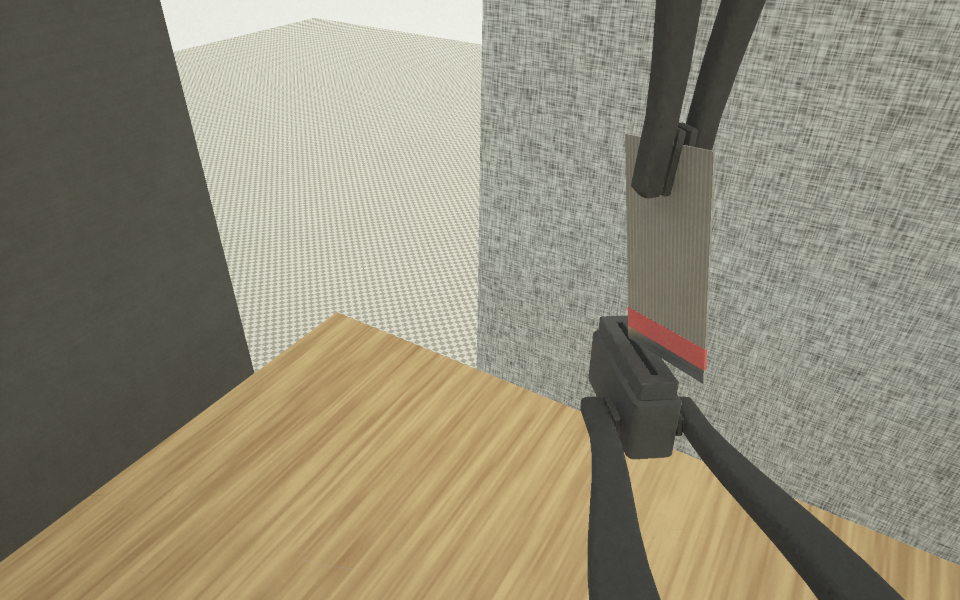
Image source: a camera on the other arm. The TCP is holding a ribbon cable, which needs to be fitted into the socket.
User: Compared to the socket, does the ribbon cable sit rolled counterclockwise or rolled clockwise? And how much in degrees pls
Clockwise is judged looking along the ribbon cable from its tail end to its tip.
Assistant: counterclockwise, 20°
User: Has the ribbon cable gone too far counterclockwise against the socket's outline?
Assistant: Yes
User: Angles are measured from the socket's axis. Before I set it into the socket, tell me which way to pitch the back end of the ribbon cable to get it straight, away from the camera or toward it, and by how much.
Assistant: Away from the camera by 3°
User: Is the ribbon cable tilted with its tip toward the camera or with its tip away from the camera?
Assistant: It's tilted 3° with its tip away from the camera.
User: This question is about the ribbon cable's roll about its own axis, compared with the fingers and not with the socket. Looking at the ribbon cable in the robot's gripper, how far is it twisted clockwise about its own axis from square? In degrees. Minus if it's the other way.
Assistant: 0
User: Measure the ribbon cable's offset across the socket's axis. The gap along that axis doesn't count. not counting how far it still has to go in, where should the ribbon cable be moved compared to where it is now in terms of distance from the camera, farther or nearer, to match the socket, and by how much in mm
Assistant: farther, 8 mm
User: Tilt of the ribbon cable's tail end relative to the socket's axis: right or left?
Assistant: left
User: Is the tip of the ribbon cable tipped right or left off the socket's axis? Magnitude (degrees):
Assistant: right, 7°
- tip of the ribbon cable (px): [664, 358]
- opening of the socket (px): [635, 345]
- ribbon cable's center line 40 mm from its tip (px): [665, 217]
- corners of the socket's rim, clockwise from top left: [616, 321], [622, 321], [658, 374], [651, 374]
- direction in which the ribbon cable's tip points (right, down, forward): [0.12, 0.89, 0.44]
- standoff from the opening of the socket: 2 mm
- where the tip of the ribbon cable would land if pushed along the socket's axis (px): [663, 364]
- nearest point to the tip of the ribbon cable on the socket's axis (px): [636, 340]
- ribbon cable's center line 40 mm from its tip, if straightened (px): [687, 216]
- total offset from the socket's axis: 11 mm
